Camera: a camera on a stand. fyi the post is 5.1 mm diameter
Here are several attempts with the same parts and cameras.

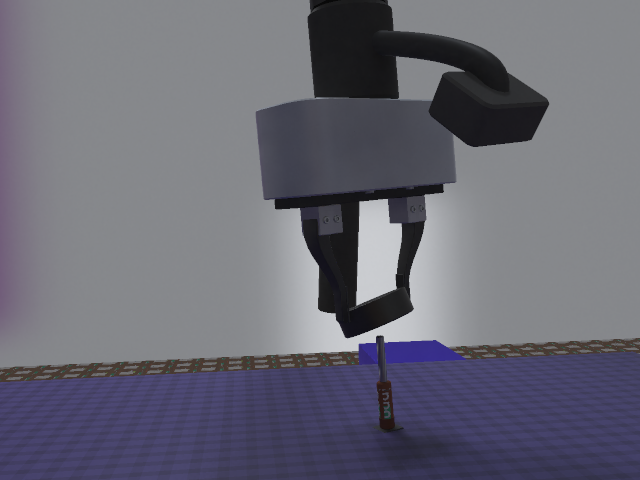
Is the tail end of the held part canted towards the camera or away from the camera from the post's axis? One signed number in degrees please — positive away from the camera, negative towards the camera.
7.1
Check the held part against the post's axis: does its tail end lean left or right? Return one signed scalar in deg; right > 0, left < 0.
-18.5
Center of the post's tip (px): (379, 335)
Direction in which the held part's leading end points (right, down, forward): [0.39, 0.92, -0.07]
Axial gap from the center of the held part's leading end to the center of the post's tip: 7.8 mm

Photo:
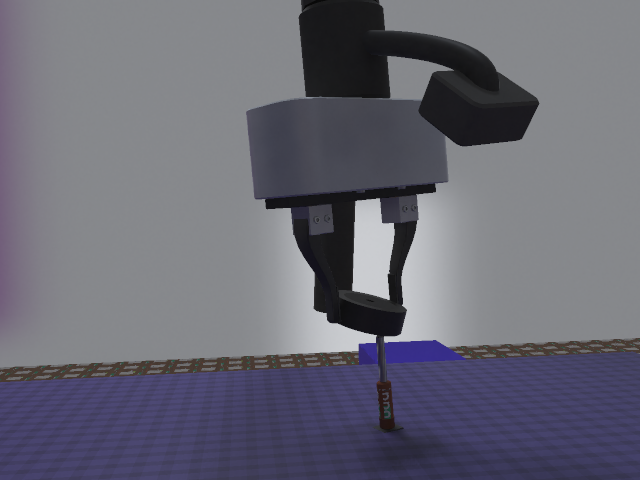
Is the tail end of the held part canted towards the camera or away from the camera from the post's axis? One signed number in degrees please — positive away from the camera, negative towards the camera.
-1.1
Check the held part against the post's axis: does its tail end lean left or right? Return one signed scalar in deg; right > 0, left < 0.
18.5
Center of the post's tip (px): (379, 335)
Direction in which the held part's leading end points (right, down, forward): [-0.23, 0.97, 0.10]
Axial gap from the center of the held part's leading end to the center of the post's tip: 8.3 mm

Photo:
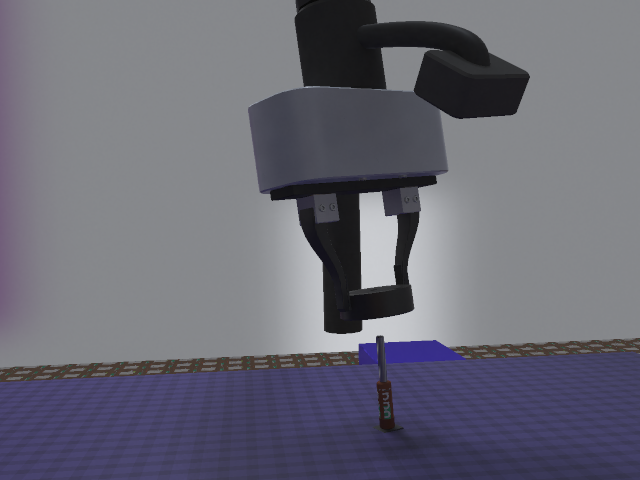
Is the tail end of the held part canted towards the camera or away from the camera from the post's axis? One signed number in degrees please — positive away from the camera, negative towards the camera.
4.1
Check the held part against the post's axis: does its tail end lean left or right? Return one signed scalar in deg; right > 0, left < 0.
-3.2
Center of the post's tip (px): (379, 335)
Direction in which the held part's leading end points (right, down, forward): [0.14, 0.99, -0.01]
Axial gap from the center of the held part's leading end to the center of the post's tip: 13.3 mm

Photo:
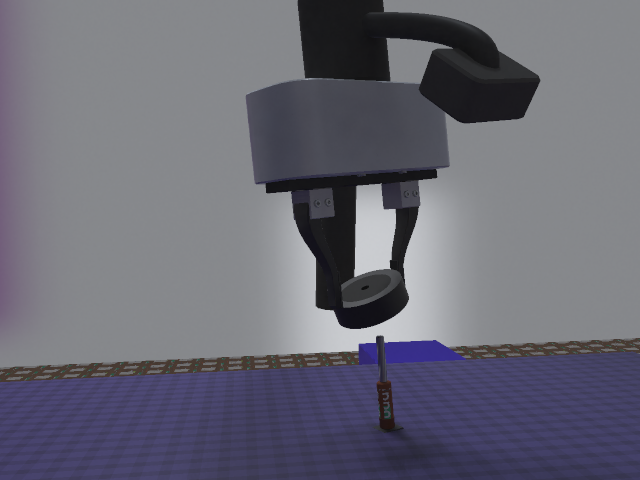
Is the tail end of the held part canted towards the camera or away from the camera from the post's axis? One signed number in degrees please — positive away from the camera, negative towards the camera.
-15.2
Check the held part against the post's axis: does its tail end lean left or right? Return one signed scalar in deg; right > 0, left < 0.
-15.0
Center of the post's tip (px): (379, 335)
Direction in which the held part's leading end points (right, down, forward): [0.36, 0.89, 0.30]
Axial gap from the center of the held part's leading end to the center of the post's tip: 17.6 mm

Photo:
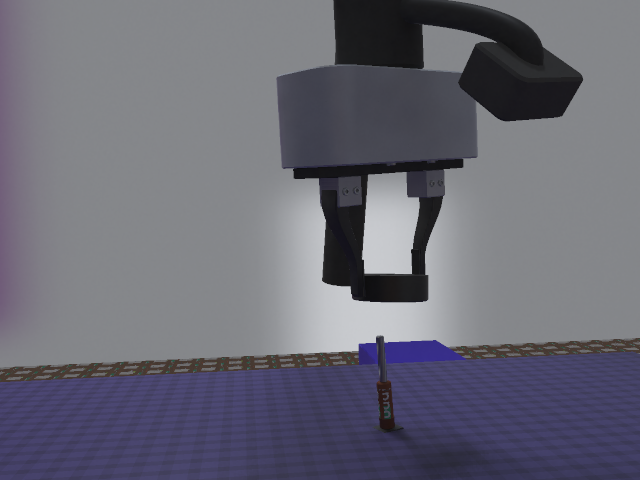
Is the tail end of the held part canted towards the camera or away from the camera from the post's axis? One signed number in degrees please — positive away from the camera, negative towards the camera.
5.6
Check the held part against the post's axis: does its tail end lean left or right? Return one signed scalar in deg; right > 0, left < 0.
5.4
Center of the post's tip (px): (379, 335)
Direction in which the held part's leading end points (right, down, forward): [-0.01, 1.00, -0.02]
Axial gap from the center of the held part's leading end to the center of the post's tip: 23.2 mm
